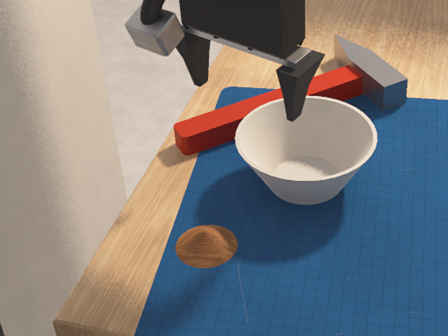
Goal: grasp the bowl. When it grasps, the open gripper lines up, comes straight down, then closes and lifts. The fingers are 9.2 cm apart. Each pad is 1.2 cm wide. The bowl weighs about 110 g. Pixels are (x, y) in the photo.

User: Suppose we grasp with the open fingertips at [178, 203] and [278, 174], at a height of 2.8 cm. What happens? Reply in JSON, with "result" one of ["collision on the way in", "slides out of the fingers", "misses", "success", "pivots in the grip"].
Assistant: {"result": "pivots in the grip"}
